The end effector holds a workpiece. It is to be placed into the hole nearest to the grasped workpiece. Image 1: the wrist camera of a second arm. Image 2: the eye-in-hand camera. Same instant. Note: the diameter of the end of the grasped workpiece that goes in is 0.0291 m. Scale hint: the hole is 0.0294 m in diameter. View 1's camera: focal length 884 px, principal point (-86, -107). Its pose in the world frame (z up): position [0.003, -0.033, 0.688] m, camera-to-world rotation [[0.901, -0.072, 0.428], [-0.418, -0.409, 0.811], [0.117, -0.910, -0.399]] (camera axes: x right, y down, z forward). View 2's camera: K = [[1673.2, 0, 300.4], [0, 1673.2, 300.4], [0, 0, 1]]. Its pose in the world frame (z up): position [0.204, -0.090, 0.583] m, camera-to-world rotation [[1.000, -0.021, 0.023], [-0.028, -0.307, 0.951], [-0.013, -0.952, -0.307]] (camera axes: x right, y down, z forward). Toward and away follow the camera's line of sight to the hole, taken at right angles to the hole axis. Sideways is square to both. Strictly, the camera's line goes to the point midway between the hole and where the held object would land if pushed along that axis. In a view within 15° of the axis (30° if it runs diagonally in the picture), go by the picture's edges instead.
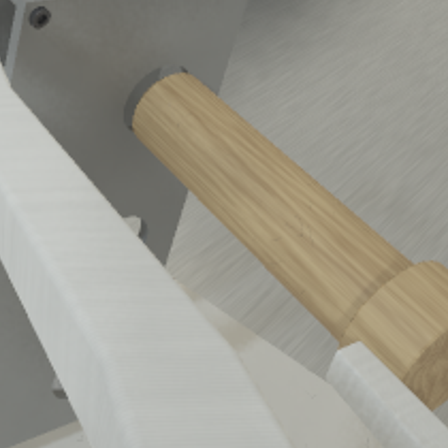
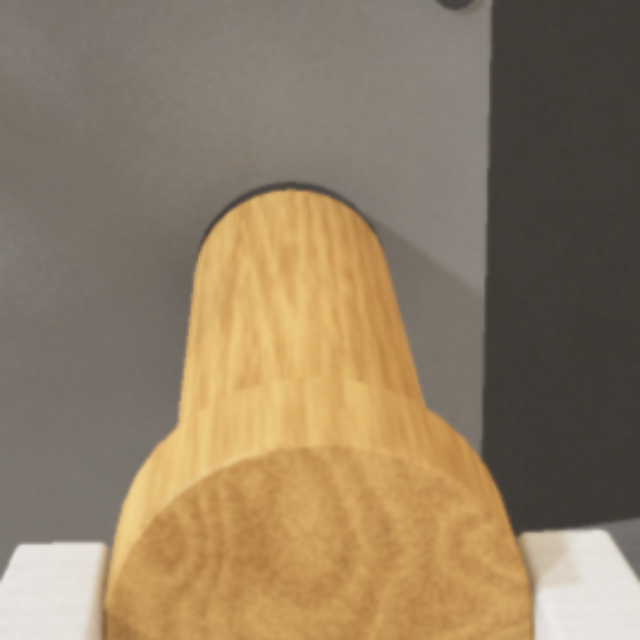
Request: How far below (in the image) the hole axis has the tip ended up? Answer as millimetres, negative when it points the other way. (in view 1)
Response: -0.1
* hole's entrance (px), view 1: (157, 99)
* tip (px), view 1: (163, 104)
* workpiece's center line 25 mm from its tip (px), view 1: (212, 150)
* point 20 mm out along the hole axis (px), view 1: (196, 135)
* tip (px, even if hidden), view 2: (291, 280)
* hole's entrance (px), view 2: (290, 275)
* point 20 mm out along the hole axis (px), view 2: (294, 316)
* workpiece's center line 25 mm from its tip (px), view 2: (295, 334)
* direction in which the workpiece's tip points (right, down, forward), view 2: [-0.03, -0.31, 0.95]
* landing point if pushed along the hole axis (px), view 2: (290, 274)
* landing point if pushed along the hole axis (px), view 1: (157, 99)
